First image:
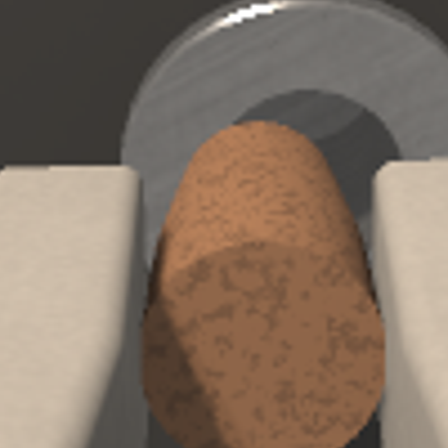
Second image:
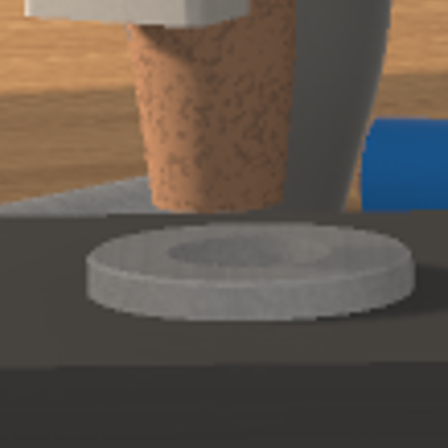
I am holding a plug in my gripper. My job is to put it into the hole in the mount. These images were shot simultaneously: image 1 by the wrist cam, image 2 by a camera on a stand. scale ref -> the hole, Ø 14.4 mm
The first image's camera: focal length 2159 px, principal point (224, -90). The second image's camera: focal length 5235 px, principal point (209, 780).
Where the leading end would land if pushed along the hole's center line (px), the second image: (218, 257)
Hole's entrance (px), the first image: (308, 181)
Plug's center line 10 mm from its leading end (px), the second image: (214, 84)
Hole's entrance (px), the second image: (249, 251)
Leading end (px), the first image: (258, 194)
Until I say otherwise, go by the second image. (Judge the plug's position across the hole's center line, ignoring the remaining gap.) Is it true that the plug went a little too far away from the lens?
No
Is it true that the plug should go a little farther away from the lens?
Yes
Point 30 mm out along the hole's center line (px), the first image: (324, 368)
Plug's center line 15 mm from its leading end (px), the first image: (260, 279)
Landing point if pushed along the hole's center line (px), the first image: (257, 169)
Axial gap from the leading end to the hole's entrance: 5 mm
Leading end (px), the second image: (218, 201)
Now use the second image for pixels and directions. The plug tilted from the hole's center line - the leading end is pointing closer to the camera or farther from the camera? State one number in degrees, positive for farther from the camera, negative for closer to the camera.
0
